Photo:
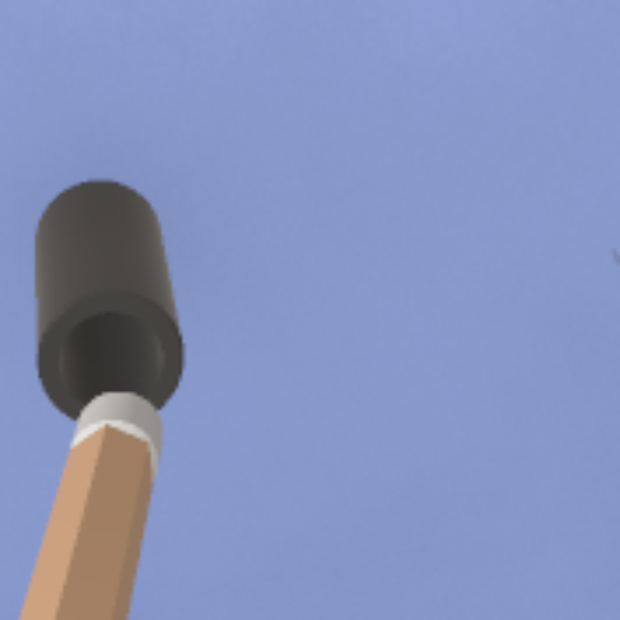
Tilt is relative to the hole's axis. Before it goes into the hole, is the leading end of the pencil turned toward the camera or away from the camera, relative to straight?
away

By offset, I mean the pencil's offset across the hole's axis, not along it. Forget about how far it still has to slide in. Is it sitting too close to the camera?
No

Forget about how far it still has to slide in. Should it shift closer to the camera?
Yes

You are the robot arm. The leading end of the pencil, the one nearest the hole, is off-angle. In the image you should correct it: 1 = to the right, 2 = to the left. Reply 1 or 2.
2
